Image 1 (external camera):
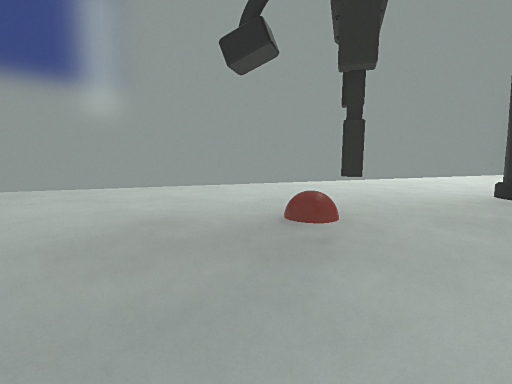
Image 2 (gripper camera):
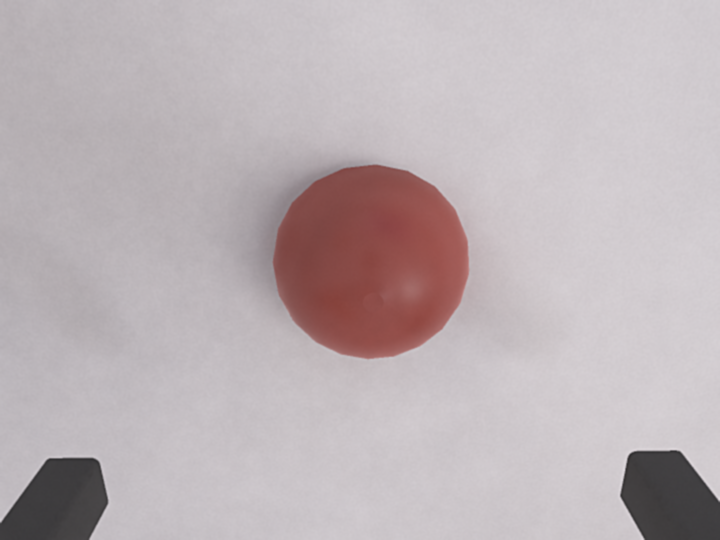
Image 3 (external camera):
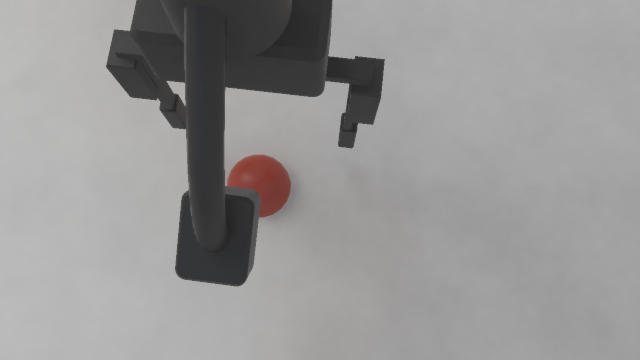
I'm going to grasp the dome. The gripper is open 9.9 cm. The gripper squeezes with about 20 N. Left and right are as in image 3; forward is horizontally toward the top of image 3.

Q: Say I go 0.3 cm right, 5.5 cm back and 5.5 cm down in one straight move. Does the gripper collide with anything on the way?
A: Yes
